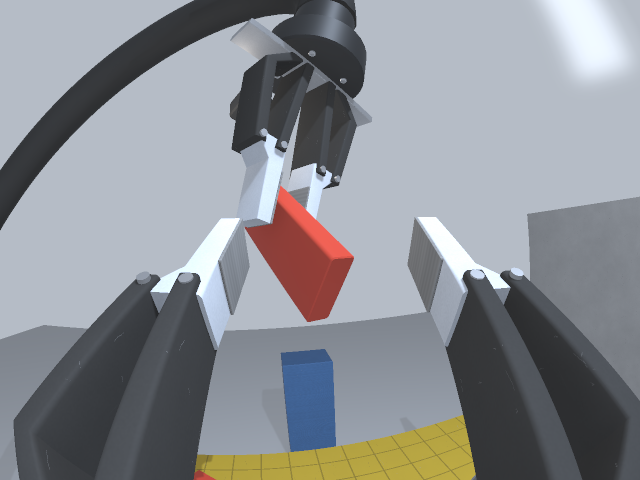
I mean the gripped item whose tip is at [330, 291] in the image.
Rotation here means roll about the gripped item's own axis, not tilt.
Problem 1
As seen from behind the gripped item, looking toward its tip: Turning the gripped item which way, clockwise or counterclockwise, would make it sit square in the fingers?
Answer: Counterclockwise
